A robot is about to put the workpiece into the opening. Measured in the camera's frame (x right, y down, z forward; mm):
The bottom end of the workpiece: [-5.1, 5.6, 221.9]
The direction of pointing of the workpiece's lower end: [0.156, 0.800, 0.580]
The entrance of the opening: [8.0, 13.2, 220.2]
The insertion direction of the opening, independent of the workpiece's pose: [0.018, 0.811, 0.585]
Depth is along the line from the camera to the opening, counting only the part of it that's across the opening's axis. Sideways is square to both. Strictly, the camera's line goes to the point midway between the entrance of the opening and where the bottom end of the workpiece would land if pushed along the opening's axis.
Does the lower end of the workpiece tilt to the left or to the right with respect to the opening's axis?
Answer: Right
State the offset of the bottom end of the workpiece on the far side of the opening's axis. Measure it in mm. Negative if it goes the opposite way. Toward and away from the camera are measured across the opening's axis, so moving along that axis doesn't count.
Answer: 5.9
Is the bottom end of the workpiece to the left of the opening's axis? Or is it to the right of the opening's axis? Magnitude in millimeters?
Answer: Left, 13.1 mm
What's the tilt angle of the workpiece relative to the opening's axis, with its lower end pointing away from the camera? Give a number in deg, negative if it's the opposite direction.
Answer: 0.1
